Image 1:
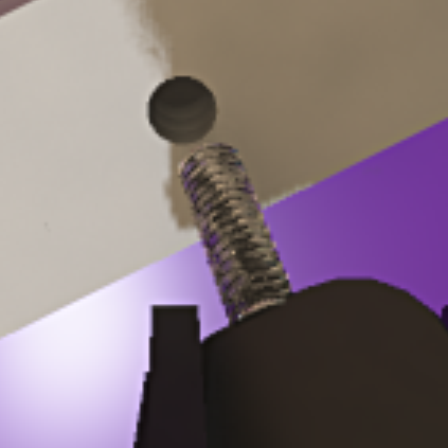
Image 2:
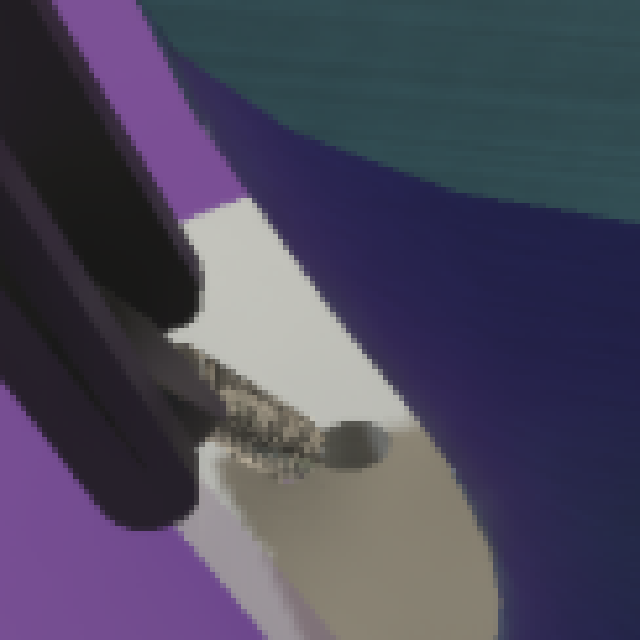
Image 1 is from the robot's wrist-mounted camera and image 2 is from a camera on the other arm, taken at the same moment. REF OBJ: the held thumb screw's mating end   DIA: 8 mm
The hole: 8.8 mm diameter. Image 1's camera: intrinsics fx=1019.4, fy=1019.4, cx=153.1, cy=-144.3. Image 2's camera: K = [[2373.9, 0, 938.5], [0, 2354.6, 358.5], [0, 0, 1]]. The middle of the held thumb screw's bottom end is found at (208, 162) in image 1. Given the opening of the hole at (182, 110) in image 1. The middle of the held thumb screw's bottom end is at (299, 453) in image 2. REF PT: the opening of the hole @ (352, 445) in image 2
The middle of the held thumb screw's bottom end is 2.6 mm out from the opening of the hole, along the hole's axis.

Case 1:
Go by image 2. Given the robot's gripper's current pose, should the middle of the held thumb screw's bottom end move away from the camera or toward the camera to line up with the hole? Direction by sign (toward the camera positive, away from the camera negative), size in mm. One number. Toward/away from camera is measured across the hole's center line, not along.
-2.7
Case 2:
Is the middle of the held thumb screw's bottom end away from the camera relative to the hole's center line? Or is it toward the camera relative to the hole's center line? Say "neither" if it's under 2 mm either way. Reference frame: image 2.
toward
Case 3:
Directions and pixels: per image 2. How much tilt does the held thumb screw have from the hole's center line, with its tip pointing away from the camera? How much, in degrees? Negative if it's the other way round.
14
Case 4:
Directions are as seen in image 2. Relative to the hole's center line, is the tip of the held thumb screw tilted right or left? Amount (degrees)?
right, 32°
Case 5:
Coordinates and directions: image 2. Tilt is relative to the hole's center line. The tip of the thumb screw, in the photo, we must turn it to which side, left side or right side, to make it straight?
left
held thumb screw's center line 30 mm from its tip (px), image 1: (295, 400)
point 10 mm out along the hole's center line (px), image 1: (184, 137)
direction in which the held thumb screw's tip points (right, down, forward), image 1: [-0.25, -0.56, 0.79]
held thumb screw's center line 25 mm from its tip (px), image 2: (149, 362)
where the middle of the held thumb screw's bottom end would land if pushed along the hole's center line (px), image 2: (302, 469)
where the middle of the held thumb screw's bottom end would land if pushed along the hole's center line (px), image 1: (207, 154)
